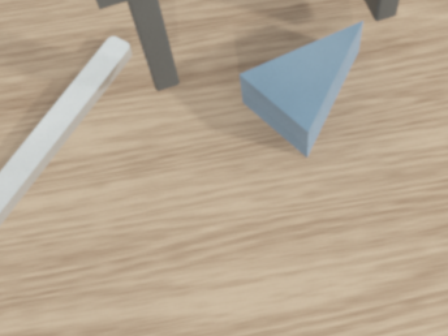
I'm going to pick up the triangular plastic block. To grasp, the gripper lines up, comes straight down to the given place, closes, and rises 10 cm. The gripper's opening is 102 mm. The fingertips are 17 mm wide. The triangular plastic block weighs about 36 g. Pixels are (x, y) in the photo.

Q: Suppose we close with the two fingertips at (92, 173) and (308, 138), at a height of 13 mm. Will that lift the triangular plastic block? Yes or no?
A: No
